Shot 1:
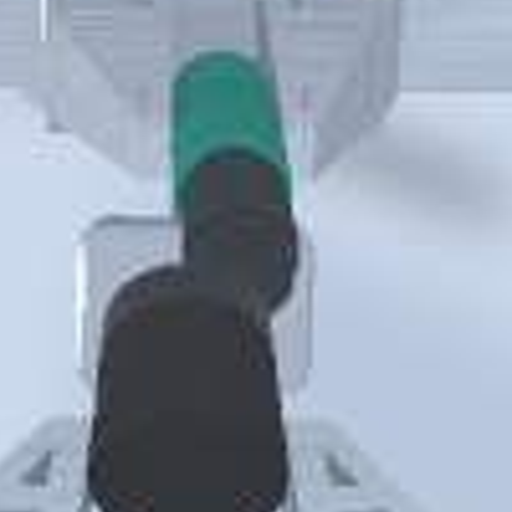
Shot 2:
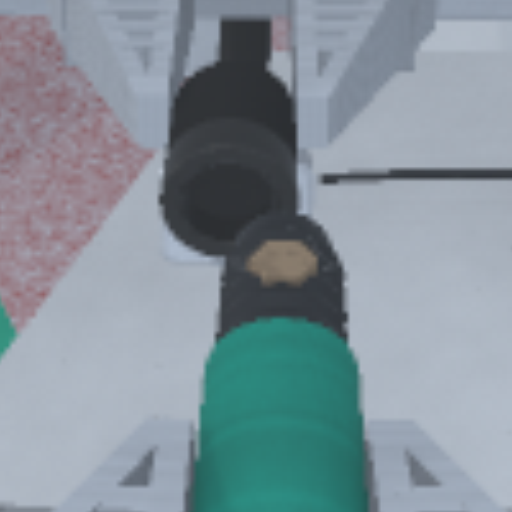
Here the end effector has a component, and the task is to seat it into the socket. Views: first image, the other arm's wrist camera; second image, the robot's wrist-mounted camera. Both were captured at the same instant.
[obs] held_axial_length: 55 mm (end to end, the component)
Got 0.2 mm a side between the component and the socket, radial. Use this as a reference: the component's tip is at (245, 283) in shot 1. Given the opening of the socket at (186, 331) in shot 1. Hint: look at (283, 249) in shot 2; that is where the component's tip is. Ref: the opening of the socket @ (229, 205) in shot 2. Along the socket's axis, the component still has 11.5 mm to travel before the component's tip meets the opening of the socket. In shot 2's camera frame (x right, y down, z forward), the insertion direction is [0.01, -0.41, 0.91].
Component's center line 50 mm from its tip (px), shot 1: (222, 109)
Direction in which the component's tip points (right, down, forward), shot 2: [0.03, -0.40, 0.92]
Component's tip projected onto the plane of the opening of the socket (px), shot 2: (282, 197)
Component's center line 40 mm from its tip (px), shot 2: (280, 495)
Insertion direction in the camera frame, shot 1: [-0.02, 0.33, -0.94]
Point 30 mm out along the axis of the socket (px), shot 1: (184, 196)
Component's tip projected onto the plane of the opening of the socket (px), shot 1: (250, 341)
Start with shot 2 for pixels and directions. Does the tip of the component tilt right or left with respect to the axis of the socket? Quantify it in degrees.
Right, 1 deg
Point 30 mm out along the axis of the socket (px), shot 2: (220, 359)
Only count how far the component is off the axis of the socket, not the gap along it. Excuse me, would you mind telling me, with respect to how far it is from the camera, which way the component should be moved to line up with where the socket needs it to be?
Farther from the camera
